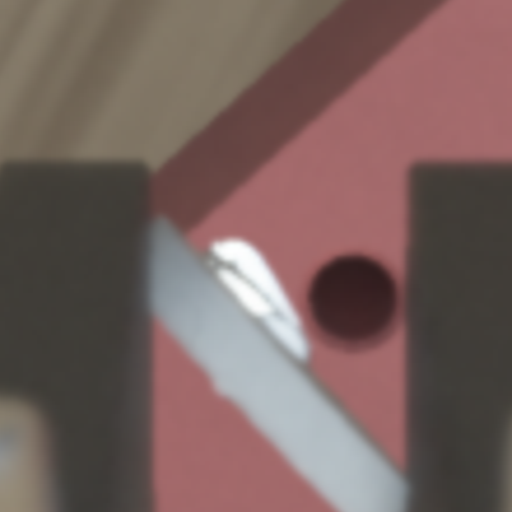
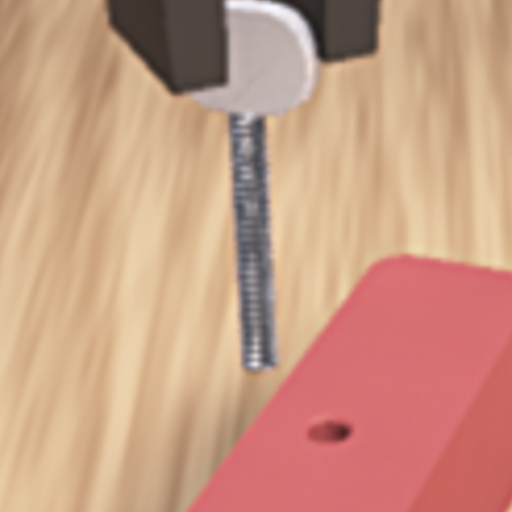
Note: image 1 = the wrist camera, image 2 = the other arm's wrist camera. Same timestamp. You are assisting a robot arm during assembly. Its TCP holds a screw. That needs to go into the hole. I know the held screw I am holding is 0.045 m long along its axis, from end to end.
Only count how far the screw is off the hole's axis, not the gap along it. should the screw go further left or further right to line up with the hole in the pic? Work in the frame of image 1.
further right
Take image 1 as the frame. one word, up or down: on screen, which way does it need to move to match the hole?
down
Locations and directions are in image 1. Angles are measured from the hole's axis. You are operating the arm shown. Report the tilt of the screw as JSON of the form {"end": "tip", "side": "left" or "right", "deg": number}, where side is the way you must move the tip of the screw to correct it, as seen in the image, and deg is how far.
{"end": "tip", "side": "right", "deg": 4}
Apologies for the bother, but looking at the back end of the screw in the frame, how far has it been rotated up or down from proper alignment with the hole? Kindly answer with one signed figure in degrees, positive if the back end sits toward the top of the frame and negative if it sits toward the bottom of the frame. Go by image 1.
+8°
